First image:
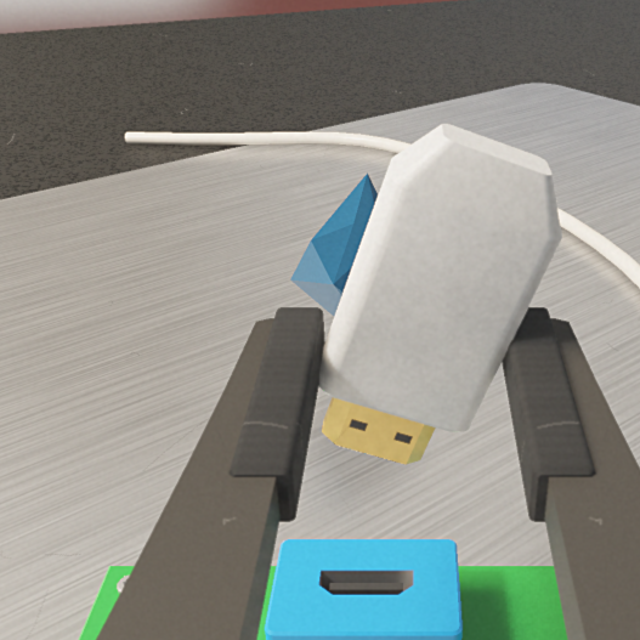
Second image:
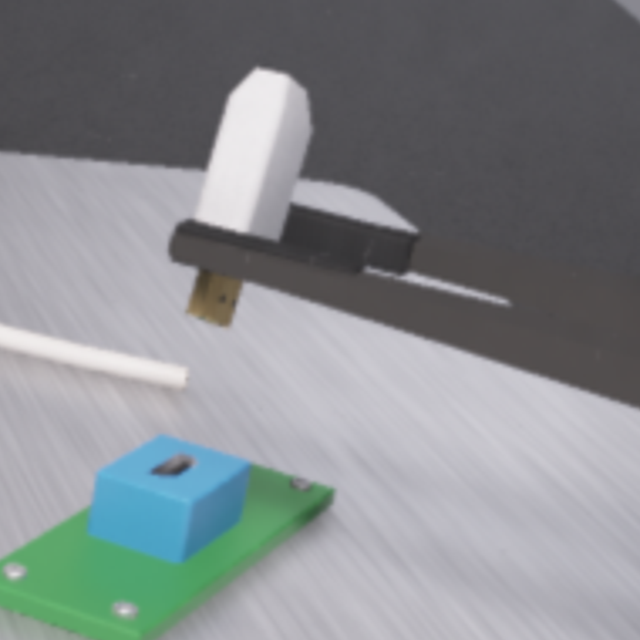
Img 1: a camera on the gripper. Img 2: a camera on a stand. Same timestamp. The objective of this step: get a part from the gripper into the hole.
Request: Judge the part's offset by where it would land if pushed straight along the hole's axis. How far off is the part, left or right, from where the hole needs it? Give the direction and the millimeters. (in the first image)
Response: 1.4 mm right
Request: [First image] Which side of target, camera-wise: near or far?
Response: Near.
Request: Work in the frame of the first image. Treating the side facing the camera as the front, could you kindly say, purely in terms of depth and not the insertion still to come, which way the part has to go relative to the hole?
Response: Toward the back
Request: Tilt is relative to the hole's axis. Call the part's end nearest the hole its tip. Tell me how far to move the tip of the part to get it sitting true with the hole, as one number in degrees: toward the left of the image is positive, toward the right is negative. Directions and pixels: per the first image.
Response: -20°
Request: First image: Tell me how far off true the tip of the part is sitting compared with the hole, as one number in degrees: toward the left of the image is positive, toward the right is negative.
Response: 20°
